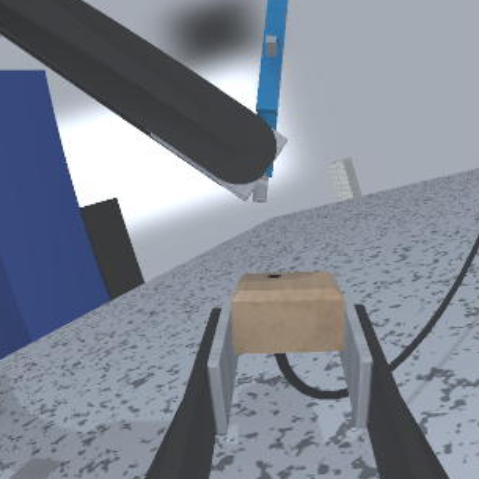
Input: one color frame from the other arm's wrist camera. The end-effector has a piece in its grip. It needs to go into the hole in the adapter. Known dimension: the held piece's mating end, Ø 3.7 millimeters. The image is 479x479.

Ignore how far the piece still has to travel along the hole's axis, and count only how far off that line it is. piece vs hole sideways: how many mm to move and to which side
3.4 mm, right
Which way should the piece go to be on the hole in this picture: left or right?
right
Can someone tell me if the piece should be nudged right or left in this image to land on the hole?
It should be nudged right.
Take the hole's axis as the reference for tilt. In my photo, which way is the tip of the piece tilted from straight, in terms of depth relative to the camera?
Toward the camera
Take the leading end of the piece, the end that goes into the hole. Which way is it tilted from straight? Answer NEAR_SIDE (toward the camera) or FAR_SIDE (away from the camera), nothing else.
NEAR_SIDE
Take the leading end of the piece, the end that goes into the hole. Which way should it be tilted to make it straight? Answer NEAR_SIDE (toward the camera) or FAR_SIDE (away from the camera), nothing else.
FAR_SIDE
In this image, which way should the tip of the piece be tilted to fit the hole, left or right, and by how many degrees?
Right, 6 degrees
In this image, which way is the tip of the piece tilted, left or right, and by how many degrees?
Left, 6 degrees
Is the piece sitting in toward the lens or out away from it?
in
